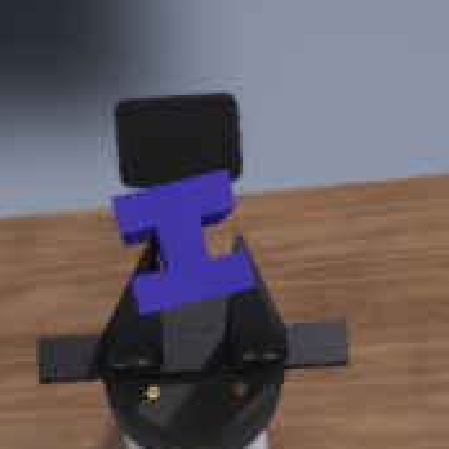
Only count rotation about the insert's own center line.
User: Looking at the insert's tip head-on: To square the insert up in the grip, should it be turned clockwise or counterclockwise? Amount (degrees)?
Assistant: 10° clockwise
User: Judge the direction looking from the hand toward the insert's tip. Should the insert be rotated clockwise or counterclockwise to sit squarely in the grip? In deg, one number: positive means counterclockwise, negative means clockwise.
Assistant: +10
